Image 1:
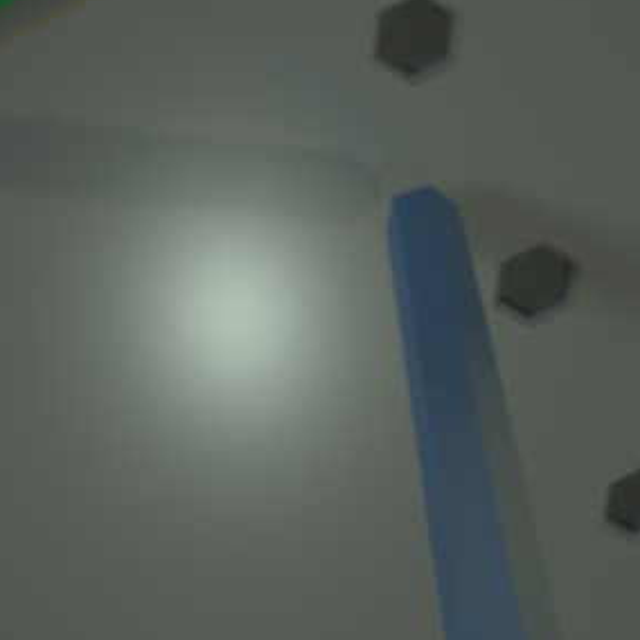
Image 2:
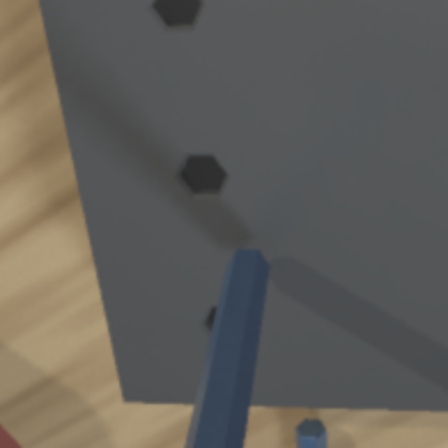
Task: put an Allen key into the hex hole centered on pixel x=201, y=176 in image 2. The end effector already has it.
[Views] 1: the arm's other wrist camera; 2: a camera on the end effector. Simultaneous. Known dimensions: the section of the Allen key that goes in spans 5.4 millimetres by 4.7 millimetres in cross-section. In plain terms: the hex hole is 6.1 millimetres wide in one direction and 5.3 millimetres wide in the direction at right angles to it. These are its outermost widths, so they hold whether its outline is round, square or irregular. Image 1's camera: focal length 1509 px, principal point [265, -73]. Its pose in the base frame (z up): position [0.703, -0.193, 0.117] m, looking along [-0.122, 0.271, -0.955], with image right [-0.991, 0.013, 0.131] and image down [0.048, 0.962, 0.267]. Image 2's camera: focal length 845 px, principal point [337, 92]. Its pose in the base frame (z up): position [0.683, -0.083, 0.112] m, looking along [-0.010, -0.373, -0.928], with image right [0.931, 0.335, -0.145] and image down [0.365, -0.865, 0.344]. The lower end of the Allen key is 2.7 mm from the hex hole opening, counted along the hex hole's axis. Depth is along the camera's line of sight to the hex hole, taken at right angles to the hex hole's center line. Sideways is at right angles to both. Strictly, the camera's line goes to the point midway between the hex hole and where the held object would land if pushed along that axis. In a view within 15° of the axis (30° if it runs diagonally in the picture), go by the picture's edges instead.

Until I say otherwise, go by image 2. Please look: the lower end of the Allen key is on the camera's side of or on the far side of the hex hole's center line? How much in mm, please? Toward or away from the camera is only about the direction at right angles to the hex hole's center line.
far side, 6.2 mm

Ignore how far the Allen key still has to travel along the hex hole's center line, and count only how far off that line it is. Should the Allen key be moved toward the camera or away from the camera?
toward the camera

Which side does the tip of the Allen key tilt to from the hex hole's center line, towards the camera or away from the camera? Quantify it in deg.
away, 4.7 degrees

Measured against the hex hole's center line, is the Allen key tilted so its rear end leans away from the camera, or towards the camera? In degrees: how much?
towards, 4.7 degrees

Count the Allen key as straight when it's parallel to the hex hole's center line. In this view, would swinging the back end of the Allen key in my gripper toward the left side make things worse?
No

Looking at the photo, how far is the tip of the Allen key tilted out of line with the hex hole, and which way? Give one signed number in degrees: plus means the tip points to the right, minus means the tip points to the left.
-6.9°

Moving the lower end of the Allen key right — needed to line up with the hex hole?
no

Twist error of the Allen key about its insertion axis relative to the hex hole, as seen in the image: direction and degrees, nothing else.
clockwise 5.1°

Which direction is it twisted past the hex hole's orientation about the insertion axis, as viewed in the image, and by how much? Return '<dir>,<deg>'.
clockwise,5.1
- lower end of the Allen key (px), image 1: [421, 215]
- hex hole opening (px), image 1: [536, 284]
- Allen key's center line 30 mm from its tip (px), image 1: [479, 516]
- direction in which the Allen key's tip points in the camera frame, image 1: [0.00, -0.33, 0.94]
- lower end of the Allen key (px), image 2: [248, 264]
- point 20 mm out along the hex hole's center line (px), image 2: [144, 261]
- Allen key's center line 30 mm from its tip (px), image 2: [216, 436]
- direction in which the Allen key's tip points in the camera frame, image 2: [0.00, -0.33, 0.94]
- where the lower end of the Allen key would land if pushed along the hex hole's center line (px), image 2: [253, 253]
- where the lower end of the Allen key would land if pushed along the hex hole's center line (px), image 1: [413, 199]

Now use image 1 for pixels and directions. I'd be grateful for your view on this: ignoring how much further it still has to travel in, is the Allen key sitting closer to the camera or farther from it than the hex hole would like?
closer

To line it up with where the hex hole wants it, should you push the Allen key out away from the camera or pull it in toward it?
Push out

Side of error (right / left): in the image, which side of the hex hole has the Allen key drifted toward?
Left
